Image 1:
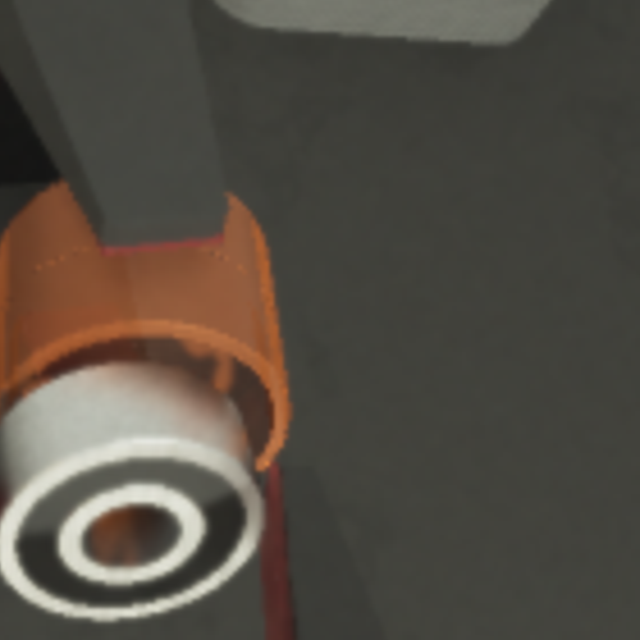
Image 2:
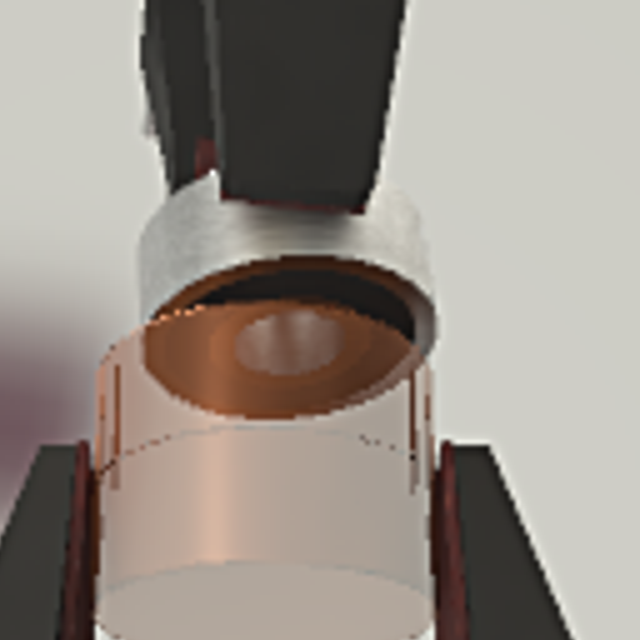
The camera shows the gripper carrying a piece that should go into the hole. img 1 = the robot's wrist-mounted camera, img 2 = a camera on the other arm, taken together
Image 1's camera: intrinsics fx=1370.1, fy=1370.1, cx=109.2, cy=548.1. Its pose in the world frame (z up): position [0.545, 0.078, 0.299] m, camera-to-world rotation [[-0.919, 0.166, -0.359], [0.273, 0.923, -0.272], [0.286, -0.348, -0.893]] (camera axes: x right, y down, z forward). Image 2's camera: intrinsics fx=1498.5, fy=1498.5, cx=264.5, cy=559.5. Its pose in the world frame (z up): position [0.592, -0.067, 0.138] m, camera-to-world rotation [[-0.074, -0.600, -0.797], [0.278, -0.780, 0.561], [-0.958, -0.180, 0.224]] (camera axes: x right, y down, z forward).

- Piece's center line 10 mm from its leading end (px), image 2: (281, 258)
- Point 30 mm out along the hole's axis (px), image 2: (265, 114)
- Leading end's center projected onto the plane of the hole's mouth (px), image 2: (290, 368)
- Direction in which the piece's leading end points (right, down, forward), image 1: [-0.15, -0.77, 0.62]
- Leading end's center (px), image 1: (115, 460)
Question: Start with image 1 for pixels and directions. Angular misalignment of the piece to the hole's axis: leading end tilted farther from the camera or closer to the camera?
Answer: Farther
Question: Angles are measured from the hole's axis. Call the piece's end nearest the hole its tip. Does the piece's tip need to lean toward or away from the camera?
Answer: It needs to lean toward the camera.
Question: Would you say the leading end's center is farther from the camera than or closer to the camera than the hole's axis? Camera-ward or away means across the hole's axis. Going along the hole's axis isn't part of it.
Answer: Farther
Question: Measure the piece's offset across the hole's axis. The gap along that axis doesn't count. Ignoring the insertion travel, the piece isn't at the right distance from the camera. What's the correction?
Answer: Bring it closer to the camera.
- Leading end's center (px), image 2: (290, 344)
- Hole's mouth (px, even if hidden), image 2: (264, 380)
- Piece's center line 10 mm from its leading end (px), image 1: (130, 531)
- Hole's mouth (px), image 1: (141, 429)
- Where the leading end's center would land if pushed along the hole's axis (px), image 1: (114, 442)
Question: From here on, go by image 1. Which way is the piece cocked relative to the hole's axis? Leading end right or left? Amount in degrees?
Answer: Left, 7°
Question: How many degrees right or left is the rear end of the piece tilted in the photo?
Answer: 7° right.
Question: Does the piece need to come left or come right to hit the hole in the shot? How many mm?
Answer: Right, 2.9 mm
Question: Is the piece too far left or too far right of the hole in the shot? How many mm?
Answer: Left, 2.9 mm
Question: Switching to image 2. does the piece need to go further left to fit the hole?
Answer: yes
